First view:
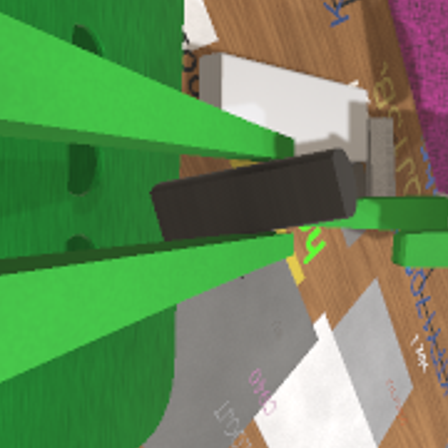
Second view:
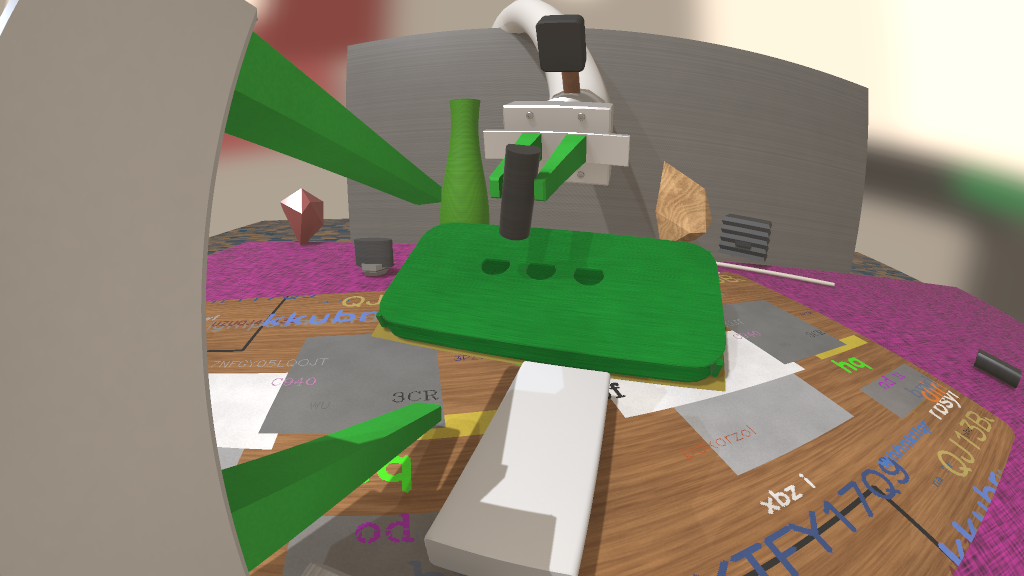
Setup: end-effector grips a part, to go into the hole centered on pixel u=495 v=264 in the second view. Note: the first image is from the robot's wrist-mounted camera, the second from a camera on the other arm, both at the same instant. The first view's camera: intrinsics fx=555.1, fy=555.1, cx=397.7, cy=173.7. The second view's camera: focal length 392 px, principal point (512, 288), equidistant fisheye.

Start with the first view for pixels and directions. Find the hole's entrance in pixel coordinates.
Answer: (79, 268)

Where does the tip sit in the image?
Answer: (168, 214)

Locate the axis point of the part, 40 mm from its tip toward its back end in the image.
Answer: (328, 185)

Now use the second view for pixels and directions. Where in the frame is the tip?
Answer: (514, 232)

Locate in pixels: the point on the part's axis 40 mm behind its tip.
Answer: (522, 156)

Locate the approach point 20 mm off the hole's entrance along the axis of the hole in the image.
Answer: (489, 235)

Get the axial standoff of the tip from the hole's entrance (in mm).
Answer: 22 mm

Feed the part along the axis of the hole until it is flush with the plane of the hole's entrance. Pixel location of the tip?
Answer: (519, 265)

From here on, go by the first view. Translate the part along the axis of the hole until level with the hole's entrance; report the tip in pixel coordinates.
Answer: (78, 213)

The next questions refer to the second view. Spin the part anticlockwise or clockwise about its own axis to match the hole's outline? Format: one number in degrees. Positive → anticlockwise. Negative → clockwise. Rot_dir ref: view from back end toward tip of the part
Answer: -14

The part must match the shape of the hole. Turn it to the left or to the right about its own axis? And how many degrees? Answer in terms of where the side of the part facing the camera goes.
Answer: Left, 14°

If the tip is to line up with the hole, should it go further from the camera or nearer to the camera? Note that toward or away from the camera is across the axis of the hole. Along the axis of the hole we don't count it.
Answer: Further

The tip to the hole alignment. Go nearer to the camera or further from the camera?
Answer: Further

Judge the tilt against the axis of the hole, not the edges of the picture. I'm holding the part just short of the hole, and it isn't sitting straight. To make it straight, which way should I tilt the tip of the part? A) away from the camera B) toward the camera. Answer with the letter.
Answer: A
